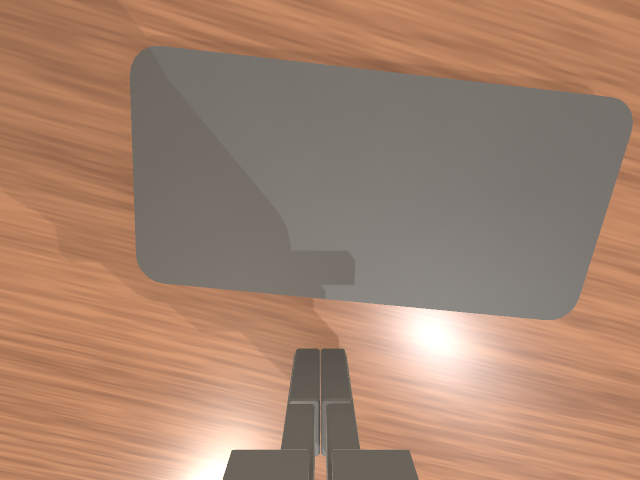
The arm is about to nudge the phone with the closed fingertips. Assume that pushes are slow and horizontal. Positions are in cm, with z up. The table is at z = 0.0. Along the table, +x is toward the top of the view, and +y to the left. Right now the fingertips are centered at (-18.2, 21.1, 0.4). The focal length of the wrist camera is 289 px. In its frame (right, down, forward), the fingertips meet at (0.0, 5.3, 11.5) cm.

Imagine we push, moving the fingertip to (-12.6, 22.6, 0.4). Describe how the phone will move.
It slides, and turns clockwise by about 20° (seen from above).

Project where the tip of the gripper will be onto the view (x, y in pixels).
(277, 235)

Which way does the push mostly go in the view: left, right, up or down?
up
